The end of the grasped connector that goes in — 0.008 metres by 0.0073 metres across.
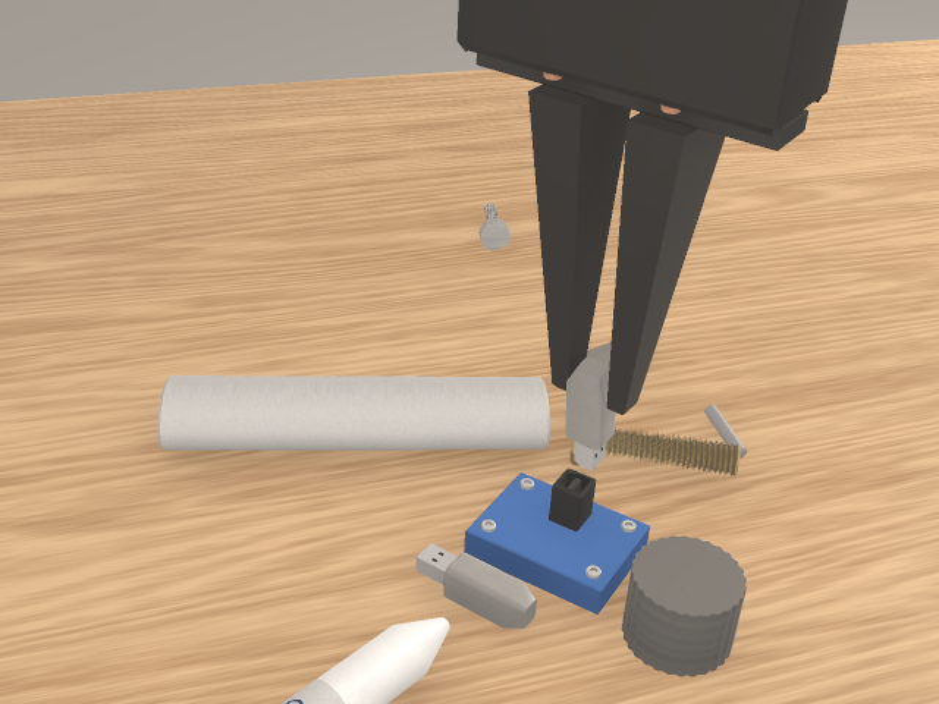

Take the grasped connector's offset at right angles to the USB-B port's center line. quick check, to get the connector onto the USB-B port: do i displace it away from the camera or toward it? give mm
toward the camera, 1.9 mm
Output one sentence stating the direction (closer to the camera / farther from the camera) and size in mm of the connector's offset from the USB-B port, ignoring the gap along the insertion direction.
The connector is 1.9 mm farther from the camera.
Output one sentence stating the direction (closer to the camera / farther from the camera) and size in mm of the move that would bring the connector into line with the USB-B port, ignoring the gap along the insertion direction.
Move it 1.9 mm closer to the camera.
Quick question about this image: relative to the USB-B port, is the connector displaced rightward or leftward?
It's displaced rightward.
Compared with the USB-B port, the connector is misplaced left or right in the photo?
Right
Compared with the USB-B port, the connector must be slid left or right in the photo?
Left
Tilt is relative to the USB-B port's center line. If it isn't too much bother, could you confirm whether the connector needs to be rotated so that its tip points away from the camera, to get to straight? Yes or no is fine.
No
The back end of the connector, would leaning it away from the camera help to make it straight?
Yes
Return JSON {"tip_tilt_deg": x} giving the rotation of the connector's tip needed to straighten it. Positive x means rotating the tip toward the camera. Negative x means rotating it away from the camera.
{"tip_tilt_deg": 10}
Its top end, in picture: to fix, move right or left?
right
